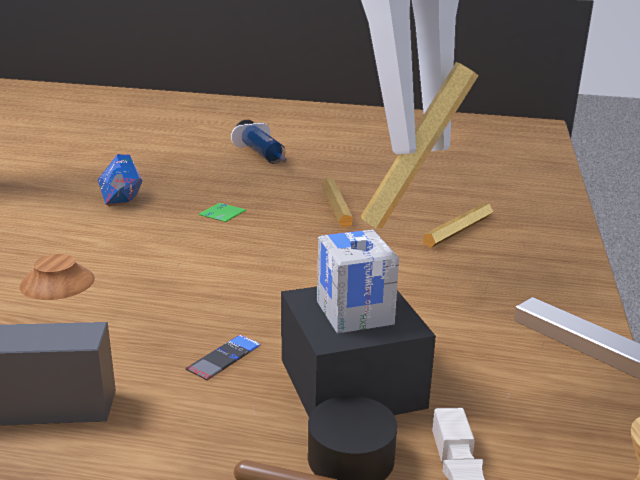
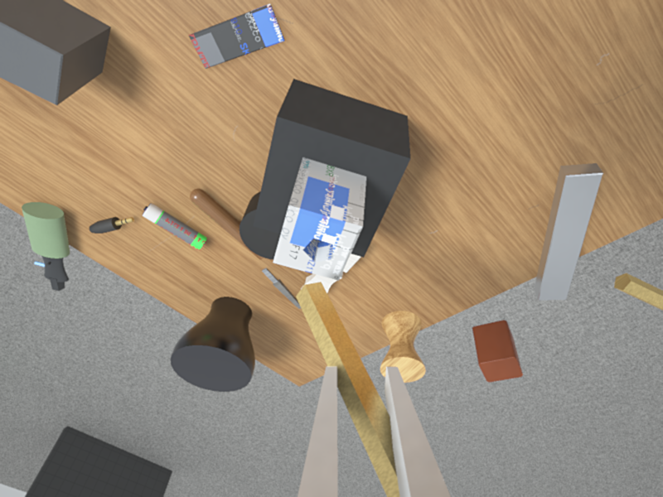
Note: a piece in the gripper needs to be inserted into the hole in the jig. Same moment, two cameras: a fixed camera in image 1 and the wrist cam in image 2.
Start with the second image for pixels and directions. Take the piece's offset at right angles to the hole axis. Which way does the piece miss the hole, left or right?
left
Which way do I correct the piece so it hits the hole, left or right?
right
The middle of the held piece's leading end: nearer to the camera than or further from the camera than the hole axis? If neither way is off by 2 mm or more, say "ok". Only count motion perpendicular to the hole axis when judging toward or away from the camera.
further
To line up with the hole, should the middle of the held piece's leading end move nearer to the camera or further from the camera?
nearer
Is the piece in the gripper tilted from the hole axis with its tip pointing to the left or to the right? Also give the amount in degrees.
left, 30 degrees
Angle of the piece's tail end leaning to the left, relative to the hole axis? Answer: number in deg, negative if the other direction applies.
-30
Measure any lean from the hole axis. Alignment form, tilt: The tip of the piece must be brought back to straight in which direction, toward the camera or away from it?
The tip must be brought back 5° away from the camera.
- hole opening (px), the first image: (362, 245)
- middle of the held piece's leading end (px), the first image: (370, 222)
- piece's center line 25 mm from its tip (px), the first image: (397, 180)
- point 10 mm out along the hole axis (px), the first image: (363, 227)
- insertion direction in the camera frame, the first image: [-0.02, 0.91, 0.42]
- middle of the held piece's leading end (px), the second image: (310, 290)
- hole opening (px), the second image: (319, 250)
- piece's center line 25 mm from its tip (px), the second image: (333, 339)
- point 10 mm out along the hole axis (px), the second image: (316, 266)
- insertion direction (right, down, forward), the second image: [0.10, -0.66, 0.74]
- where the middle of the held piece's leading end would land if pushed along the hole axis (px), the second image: (315, 264)
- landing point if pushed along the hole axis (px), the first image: (369, 252)
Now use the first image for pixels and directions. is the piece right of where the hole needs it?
yes
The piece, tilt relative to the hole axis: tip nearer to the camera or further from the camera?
nearer
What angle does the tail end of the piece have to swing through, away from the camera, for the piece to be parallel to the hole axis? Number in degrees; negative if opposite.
-12
